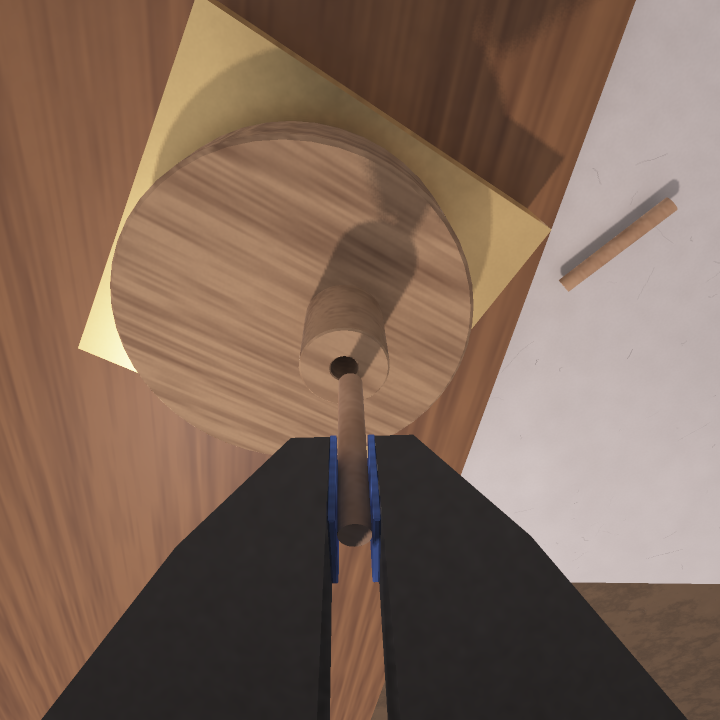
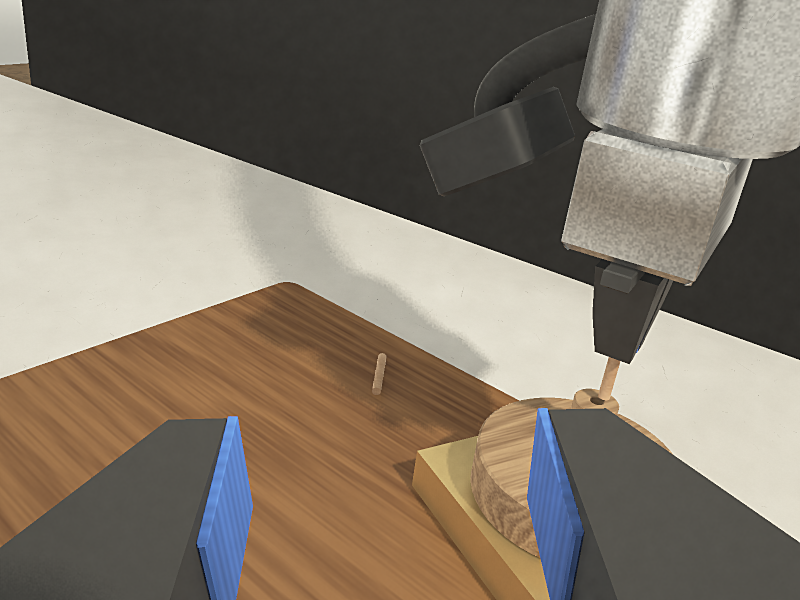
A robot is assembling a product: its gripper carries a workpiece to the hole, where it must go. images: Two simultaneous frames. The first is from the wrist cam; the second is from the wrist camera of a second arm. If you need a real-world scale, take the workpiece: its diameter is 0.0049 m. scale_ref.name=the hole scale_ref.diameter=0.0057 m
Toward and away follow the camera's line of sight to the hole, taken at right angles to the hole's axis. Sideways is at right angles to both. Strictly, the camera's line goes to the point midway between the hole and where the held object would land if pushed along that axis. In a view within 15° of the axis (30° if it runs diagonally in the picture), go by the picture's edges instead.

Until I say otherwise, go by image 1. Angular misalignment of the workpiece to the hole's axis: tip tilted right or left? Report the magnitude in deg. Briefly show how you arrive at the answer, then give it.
Tip at x=350, y=383
30 mm back along its center line: x=353, y=498
If it were straight, that would be at x=353, y=498
The difference has a component of 0.6 px right
At about 6.61 px/mm, that's 0.6 / 6.61 = 0.1 mm
Its rear end leans asin(0.1 / 30) = 0° that way
Answer: 0°
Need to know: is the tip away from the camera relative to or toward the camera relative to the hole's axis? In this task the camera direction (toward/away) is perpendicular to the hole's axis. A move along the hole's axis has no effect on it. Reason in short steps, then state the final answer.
Image 1: tip at x=350, y=383, hole at x=344, y=368
Image 2: tip at x=603, y=396, hole at x=596, y=400
Let g be the gap along the axis, d the offset away from image 1's camera, and s the offset to the right in image 1
s ≈ 1.2 mm
In image 1 it looks 3.0 mm out along the axis: 0.55 g + 0.83 d - 0.01 s = 3.0
In image 2 it looks 2.3 mm out along the axis: 0.86 g - 0.09 d + 0.51 s = 2.3
Solving: g = 2.2 mm, d = 2.2 mm
Answer: Away
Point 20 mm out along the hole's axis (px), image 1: x=344, y=433
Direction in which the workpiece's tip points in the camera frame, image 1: [-0.03, -0.54, 0.84]
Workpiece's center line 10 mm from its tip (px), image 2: x=609, y=376
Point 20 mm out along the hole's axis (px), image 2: x=608, y=359
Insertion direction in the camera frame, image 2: [-0.11, 0.89, 0.45]
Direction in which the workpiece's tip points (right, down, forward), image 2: [-0.11, 0.89, 0.45]
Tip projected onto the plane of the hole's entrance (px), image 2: x=602, y=401
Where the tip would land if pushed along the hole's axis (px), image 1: x=350, y=377
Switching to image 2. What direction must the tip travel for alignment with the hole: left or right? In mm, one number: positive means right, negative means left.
-2.3
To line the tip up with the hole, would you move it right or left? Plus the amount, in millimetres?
2.3 mm left
